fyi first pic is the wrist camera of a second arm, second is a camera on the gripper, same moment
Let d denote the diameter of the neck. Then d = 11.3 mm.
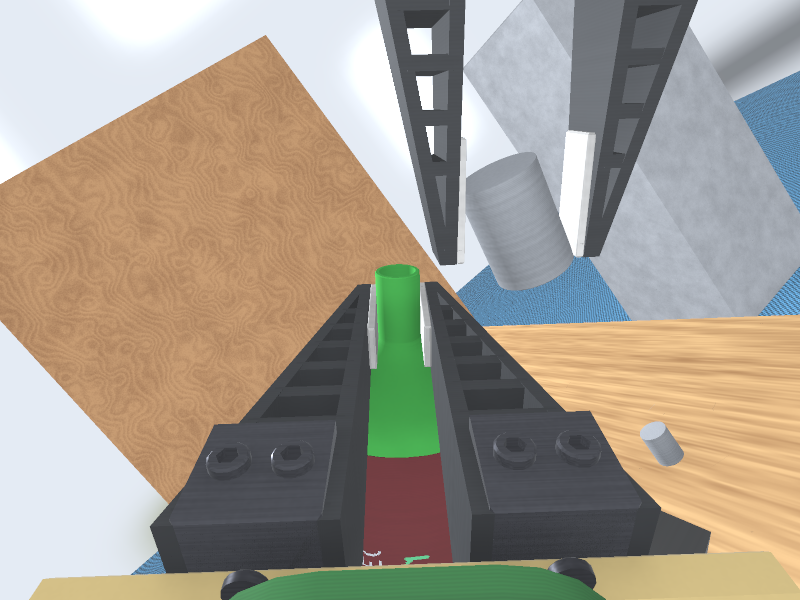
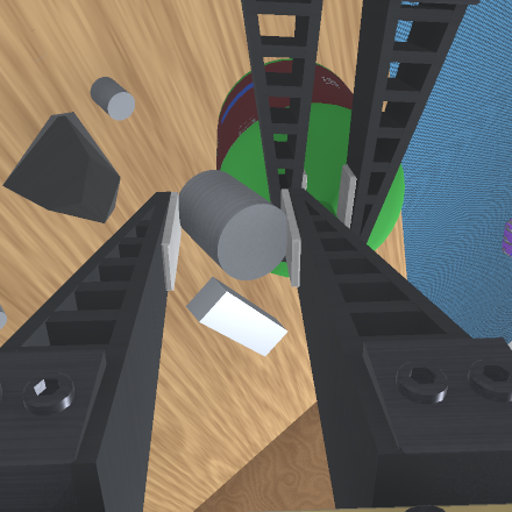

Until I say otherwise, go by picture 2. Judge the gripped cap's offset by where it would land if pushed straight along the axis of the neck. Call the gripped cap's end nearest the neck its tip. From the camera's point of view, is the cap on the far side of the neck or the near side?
The near side
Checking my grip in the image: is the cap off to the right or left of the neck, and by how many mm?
Left, 27.5 mm
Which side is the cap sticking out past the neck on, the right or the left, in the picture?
left
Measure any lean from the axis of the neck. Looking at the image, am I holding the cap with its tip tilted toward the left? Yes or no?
Yes
